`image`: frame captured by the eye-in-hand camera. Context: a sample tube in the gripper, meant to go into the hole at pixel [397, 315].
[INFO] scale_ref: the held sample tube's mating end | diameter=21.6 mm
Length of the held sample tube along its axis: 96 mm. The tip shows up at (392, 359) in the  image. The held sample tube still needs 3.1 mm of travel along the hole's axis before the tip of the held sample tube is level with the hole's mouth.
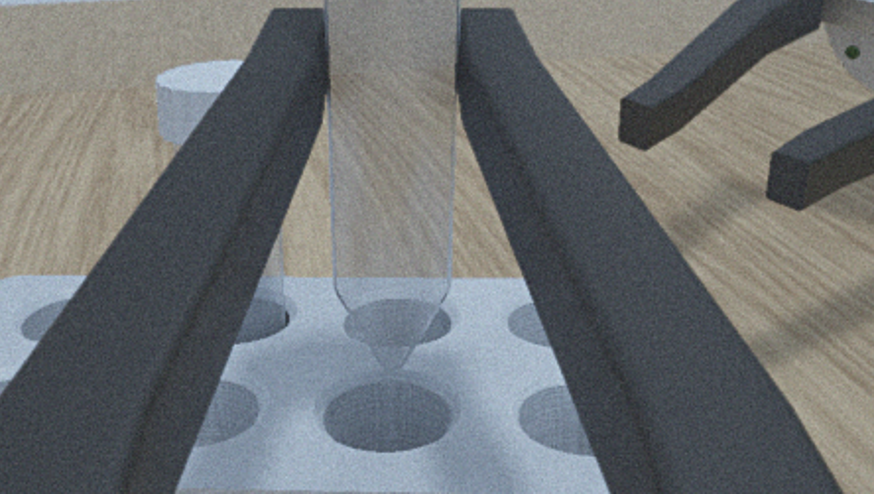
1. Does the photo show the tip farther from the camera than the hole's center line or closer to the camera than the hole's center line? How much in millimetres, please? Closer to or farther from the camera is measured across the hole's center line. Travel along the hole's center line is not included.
Closer, 23.8 mm

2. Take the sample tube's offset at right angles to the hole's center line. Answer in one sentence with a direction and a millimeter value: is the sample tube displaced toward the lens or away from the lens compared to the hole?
It is displaced 23.8 mm toward the lens.

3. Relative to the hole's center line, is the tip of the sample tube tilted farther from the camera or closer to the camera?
Farther

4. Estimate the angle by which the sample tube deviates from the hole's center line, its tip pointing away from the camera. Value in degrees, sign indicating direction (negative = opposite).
15

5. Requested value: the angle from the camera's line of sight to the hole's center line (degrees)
63 degrees

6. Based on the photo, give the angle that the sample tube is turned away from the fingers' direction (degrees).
90 degrees

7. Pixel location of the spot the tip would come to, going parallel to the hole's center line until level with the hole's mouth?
(392, 374)

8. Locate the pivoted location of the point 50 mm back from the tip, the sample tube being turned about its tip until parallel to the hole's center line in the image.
(386, 106)
